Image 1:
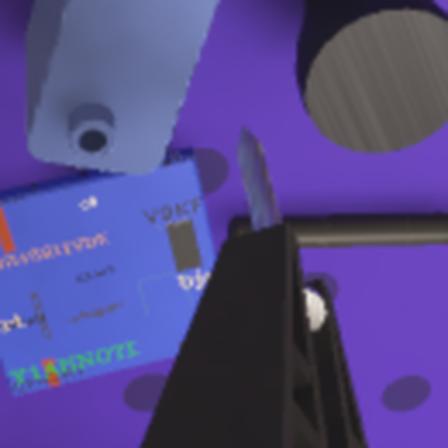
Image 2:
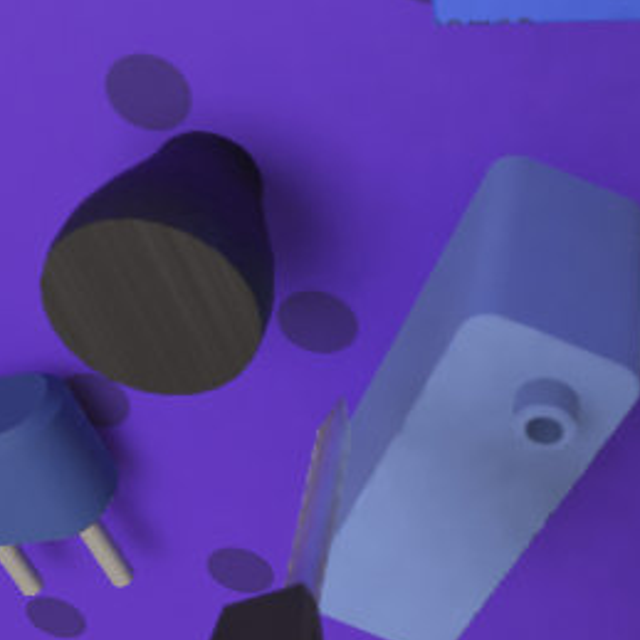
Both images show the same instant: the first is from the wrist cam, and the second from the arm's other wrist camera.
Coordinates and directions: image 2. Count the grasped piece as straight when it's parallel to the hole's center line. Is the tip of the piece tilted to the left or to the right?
The tip is tilted to the left.
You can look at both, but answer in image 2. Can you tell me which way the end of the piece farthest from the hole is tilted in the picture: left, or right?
Right
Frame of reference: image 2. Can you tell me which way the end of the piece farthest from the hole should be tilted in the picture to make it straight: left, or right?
Left
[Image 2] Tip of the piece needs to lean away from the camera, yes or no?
Yes
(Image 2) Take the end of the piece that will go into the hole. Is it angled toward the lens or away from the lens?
Toward the lens
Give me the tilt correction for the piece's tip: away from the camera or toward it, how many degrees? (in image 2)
Away from the camera, 2°
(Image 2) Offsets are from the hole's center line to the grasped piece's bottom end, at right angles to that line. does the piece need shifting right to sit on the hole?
yes
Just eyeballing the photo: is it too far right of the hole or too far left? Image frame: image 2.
It's too far left.
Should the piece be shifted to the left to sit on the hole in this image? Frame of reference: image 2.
No
